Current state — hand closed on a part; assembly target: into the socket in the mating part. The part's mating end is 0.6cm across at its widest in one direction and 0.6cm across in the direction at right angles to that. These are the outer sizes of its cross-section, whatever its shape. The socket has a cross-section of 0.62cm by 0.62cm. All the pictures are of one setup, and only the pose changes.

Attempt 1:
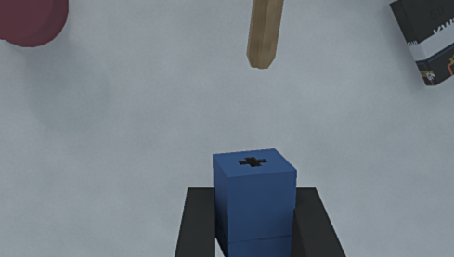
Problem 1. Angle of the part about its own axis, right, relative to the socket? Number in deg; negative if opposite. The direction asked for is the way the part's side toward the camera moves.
0.0
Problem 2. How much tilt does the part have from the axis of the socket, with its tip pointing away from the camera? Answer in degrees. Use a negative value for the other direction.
-2.0
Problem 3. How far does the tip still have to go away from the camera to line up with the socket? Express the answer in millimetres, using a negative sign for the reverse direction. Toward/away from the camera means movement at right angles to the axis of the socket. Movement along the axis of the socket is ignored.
1.7
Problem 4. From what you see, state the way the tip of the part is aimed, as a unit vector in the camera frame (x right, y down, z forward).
[-0.11, 0.90, 0.43]

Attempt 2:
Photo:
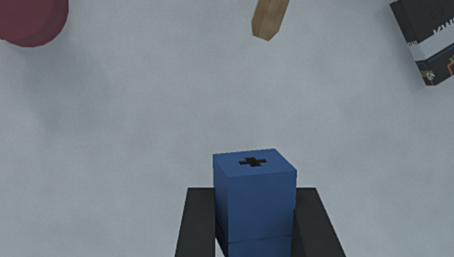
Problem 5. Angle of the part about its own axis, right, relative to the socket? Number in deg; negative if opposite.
-8.6
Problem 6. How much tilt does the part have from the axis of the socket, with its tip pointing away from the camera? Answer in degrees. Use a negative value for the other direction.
-8.5
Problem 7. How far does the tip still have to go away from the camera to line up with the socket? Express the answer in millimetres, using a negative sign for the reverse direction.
2.4
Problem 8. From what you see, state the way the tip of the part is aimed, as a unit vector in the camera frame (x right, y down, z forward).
[-0.32, 0.89, 0.32]

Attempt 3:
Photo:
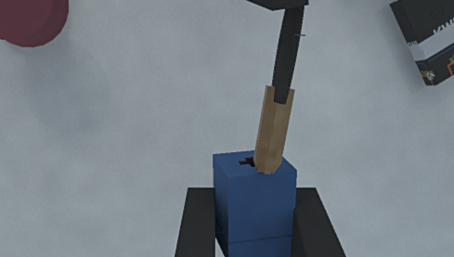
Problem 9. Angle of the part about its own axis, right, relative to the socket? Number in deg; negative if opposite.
-3.9
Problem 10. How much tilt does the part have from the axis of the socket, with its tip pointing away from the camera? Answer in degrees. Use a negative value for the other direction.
-7.7
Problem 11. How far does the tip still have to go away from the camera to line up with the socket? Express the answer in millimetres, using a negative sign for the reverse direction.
8.0
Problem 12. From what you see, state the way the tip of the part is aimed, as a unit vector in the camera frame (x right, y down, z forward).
[-0.14, 0.93, 0.34]

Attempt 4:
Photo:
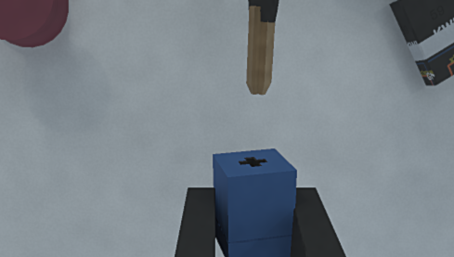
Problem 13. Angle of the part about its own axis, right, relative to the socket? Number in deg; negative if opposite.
22.2
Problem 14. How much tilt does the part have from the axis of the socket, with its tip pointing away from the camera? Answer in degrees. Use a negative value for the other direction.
-0.6
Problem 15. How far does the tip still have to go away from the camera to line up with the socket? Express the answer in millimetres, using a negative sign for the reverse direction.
-3.4
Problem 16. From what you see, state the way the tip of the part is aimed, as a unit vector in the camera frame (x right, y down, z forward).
[-0.01, 0.90, 0.44]
